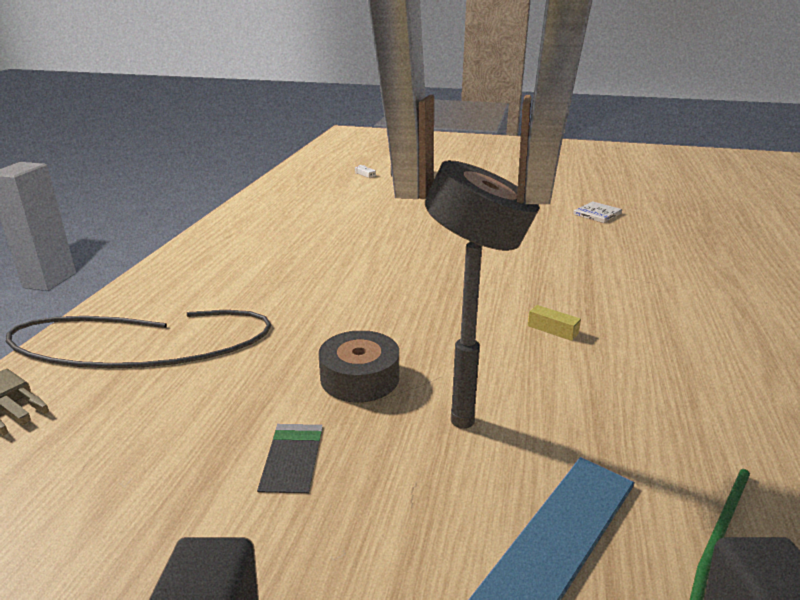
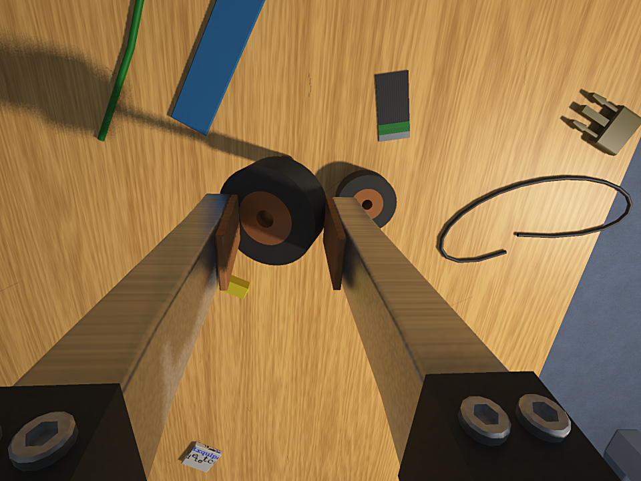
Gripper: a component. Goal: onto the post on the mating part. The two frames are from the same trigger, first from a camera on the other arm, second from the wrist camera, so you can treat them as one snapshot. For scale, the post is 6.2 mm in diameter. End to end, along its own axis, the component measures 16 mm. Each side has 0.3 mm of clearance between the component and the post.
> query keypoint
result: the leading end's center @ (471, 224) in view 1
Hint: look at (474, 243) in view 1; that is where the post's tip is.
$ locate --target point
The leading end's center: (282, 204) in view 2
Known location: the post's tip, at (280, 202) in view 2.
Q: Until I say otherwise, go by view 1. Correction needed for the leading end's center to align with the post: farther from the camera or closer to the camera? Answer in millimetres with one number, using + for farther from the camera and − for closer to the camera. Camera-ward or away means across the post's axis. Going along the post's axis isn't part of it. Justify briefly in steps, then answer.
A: View 1: leading end at (471, 224), post at (474, 243)
View 2: leading end at (282, 204), post at (280, 202)
Let g be the gap along the axis, d the offset away from view 1's camera, and s the offset to the right in view 1
s ≈ -1.4 mm
In view 1 it looks 6.8 mm out along the axis: 0.92 g + 0.39 d = 6.8
In view 2 it looks 0.3 mm out along the axis: 0.3 g + 0.93 d + 0.2 s = 0.3
Solving: g = 8.3 mm, d = -2.0 mm
=> 2.0

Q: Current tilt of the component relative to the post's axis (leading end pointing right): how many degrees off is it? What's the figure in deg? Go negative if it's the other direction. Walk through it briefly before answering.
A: Leading end at (471, 224)
10 mm back along its center line: (483, 199)
If it were straight, that would be at (473, 197)
The difference has a component of 10.4 px right
At about 2.83 px/mm, that's 10.4 / 2.83 = 3.7 mm
Its back end leans asin(3.7 / 10) = 22° that way, so its leading end points left
=> -22

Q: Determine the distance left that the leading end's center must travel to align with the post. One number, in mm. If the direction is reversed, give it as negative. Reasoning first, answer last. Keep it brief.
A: Leading end at (471, 224), post at (474, 243)
Gap along the axis ≈ 8.3 mm
Pushed straight on, it lands at (470, 245)
Its miss has a component of 3.8 px left
Scale that way ≈ 2.72 px/mm
Offset = 3.8 / 2.72 = 1.4 mm
=> -1.4
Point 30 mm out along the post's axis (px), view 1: (479, 163)
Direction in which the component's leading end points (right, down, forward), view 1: [-0.37, 0.82, 0.44]
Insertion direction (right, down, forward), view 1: [0.00, 0.88, 0.47]
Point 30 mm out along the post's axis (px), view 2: (276, 229)
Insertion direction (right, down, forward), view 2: [-0.06, -0.40, 0.91]
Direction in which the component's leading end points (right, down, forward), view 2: [0.31, -0.43, 0.85]
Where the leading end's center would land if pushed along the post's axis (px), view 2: (283, 197)
